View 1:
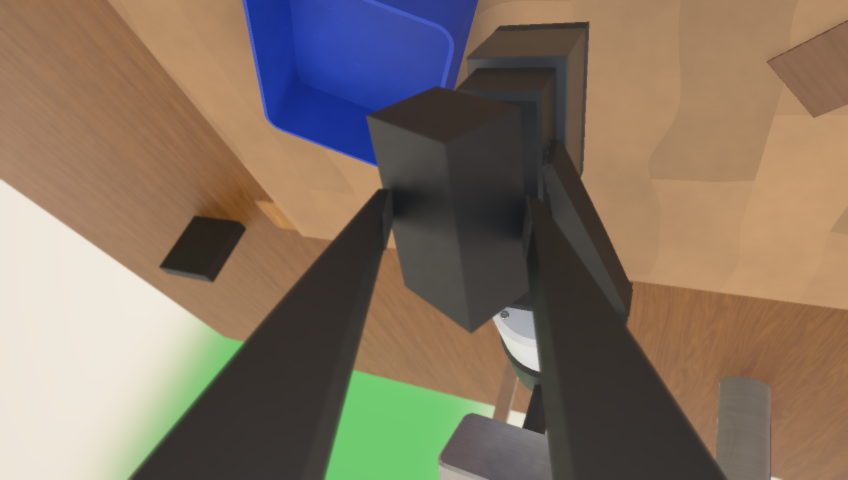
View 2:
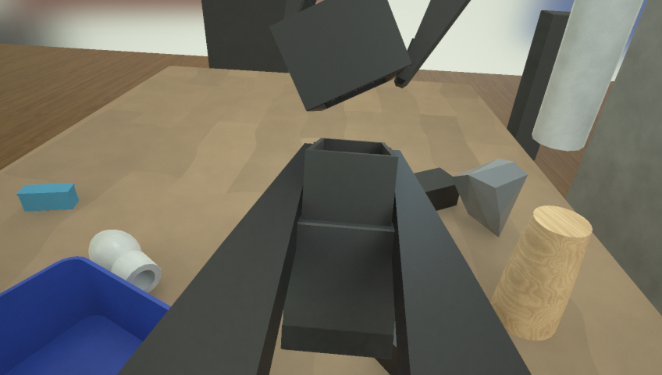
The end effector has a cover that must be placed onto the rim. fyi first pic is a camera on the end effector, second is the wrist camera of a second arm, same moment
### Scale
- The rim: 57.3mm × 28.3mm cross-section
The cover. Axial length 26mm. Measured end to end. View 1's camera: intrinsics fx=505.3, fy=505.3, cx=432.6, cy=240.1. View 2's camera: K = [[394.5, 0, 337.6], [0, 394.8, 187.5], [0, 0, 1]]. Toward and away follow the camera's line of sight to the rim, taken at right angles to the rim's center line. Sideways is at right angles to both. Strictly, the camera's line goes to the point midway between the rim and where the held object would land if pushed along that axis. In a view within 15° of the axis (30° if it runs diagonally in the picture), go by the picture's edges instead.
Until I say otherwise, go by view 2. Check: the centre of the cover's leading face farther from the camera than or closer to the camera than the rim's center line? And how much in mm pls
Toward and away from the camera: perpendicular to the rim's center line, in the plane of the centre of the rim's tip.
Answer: Farther, 2.9 mm

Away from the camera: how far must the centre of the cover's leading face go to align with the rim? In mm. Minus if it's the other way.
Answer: -2.9

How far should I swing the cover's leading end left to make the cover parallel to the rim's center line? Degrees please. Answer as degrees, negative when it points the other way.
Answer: 27.6

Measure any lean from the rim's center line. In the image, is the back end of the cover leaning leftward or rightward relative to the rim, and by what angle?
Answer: Leftward, 27.6°

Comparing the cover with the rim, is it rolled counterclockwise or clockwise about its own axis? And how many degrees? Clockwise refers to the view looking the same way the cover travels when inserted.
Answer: Counterclockwise, 0.4°

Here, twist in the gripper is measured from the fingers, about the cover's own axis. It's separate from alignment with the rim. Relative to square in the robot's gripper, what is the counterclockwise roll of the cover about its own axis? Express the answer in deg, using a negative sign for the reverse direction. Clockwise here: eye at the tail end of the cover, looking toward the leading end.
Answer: 13.9

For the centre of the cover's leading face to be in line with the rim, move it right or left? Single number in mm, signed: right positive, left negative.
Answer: -0.3
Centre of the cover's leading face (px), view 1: (485, 192)
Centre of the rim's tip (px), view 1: (502, 171)
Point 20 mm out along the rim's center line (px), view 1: (484, 200)
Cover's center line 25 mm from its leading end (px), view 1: (423, 227)
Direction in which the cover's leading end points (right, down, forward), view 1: [0.76, -0.46, 0.46]
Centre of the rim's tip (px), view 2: (352, 145)
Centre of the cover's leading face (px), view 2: (357, 92)
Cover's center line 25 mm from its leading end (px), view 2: (330, 27)
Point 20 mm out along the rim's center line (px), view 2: (356, 90)
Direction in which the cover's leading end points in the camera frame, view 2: [0.40, 0.90, 0.17]
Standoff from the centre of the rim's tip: 19.3 mm
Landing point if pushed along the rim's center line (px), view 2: (353, 144)
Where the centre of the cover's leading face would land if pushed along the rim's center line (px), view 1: (502, 163)
